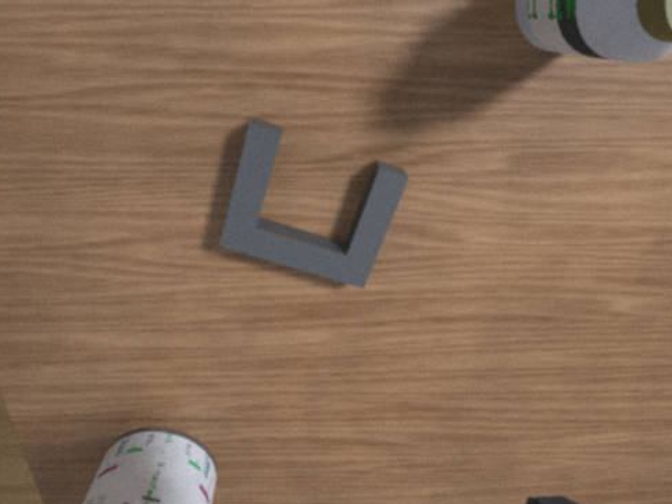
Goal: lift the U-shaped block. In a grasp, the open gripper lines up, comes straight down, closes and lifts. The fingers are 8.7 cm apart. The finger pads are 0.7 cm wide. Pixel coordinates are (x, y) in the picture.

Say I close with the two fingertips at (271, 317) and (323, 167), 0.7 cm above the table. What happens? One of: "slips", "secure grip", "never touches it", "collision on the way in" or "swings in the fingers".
secure grip
